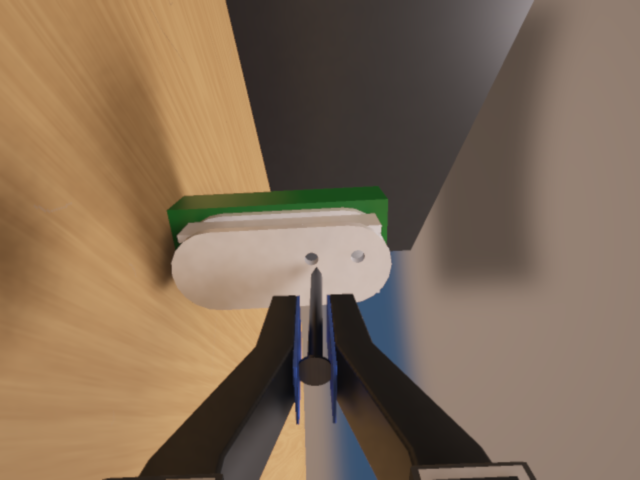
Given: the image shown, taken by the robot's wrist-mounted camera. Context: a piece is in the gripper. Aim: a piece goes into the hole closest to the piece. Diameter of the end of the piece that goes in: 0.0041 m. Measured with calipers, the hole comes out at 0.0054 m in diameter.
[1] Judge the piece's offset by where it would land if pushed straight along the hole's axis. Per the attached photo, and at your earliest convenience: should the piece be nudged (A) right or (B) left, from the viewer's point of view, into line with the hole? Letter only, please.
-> B

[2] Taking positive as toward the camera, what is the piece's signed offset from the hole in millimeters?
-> -2 mm

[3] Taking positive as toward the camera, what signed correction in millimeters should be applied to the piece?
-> +2 mm

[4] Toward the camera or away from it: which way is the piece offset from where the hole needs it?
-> Away

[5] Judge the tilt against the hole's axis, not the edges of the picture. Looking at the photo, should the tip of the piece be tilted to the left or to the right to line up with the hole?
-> To the left.

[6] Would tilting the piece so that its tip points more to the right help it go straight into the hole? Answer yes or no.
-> no

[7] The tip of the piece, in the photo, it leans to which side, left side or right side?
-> right
